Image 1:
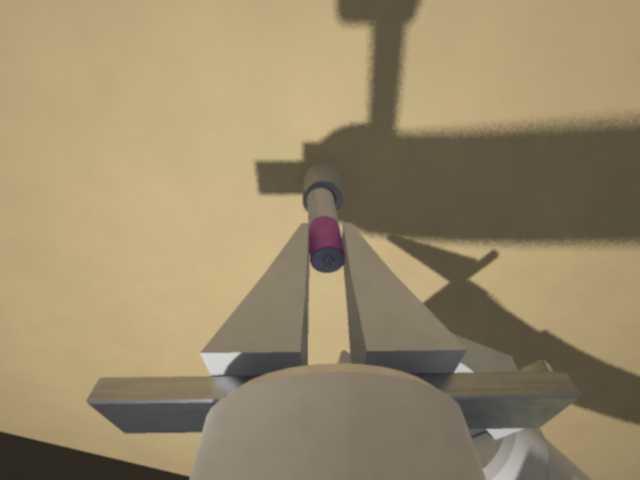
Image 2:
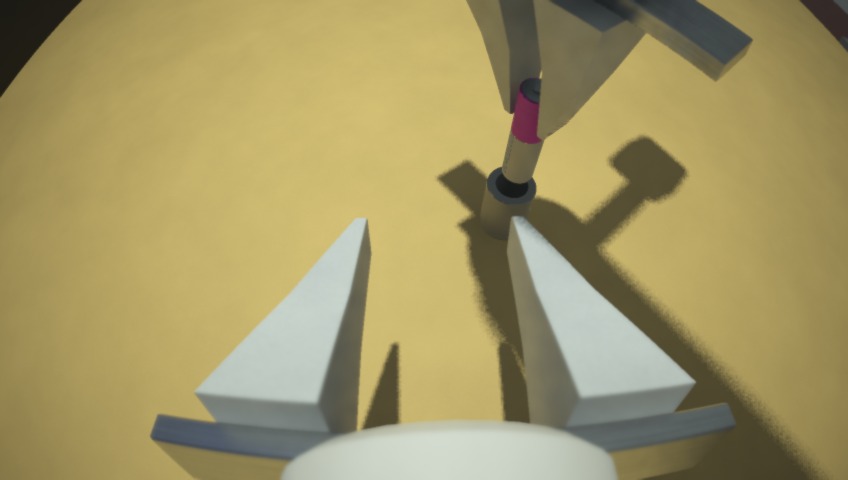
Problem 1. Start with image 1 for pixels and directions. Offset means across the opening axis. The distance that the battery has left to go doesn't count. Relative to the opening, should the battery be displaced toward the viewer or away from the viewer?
Away from the viewer

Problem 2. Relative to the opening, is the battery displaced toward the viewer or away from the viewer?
Toward the viewer

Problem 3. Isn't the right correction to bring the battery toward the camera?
No

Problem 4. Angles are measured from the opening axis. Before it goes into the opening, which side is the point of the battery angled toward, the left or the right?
It's angled toward the left.

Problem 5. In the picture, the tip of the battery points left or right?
left

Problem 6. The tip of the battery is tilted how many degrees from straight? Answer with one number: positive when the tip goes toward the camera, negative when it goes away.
+4°

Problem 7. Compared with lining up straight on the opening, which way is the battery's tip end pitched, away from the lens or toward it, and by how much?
Toward the lens, 4°

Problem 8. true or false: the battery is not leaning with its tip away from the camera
true

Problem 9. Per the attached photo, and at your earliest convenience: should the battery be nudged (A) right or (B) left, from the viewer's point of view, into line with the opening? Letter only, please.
A

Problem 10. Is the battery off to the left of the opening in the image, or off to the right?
It's off to the left.

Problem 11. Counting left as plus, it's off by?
1.3 mm
